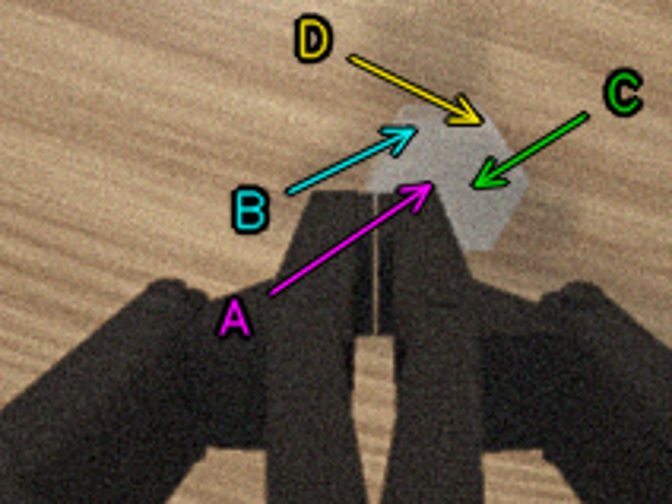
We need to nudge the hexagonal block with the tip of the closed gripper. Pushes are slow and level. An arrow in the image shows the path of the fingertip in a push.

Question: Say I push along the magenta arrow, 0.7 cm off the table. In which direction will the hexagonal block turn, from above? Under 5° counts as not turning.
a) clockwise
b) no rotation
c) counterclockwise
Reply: b
